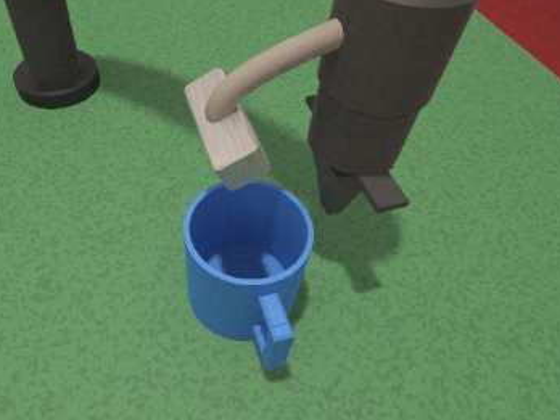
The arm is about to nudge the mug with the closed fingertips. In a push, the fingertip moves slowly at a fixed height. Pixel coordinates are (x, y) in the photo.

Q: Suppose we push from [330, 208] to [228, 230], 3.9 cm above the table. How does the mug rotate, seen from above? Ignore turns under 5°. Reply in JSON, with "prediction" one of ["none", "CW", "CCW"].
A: {"prediction": "CCW"}
